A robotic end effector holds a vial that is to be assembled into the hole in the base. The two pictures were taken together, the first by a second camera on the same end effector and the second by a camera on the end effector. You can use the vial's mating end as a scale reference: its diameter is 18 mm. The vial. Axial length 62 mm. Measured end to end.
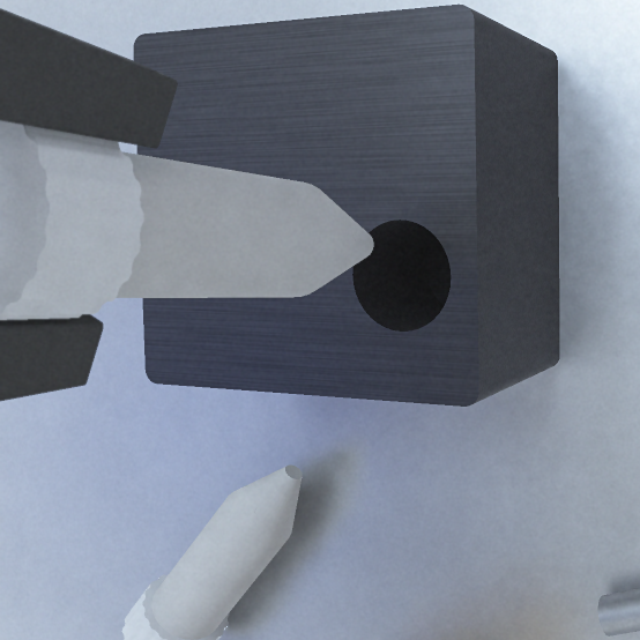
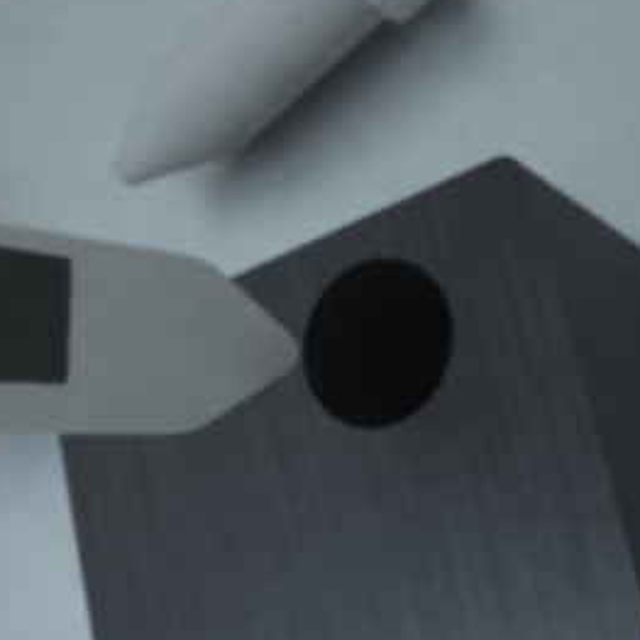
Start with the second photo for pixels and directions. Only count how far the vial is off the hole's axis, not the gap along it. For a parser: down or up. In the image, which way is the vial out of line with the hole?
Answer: down

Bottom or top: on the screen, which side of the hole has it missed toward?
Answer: bottom

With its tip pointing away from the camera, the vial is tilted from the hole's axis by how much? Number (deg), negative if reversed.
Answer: -1

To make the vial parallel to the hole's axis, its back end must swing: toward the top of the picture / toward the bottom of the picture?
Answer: Up

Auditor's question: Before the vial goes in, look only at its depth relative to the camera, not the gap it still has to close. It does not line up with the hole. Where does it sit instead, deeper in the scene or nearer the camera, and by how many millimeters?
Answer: Deeper in the scene, 4.4 mm

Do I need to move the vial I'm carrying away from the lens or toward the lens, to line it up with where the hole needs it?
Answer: I need to move it toward the lens.

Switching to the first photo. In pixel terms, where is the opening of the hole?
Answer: [400, 275]

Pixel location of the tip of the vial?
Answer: [363, 244]

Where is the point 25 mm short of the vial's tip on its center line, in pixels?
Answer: [251, 235]

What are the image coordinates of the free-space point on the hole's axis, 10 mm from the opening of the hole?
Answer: [370, 279]

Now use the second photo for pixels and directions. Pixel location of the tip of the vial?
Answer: [281, 352]

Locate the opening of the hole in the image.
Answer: [376, 342]

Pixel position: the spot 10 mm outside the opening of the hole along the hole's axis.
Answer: [327, 326]

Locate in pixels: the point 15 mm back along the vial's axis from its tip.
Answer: [185, 344]

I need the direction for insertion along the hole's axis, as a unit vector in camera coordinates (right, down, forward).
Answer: [0.36, 0.15, 0.92]

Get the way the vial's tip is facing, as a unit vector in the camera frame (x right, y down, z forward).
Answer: [0.41, 0.03, 0.91]

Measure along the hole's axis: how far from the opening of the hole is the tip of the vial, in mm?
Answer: 10.5 mm

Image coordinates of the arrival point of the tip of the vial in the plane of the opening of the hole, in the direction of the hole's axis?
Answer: [335, 367]

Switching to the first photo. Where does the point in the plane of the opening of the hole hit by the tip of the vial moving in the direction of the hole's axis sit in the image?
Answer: [395, 243]

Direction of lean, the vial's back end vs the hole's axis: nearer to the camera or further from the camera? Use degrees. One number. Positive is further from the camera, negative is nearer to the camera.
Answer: 5

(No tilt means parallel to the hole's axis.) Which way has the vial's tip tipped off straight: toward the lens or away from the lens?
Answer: Toward the lens, by 5°.
